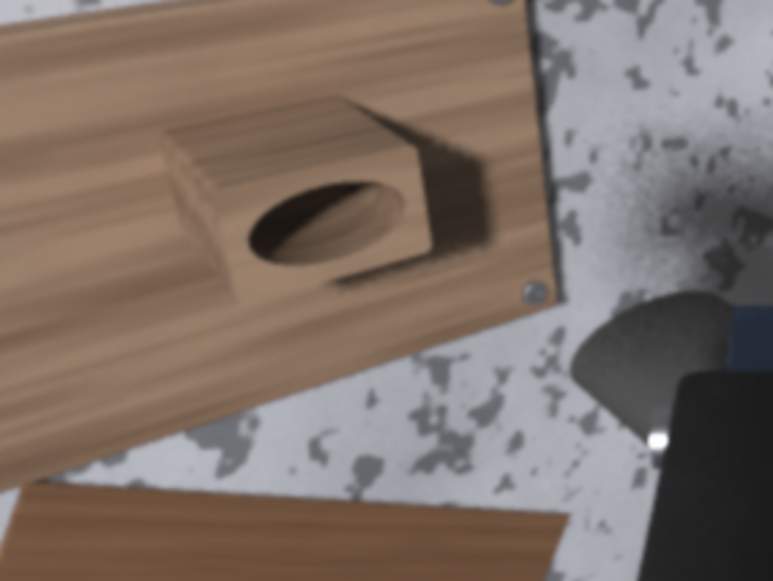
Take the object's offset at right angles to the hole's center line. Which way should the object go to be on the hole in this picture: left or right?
left
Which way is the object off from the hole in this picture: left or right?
right
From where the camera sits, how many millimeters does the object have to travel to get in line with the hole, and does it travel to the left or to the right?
20 mm, to the left
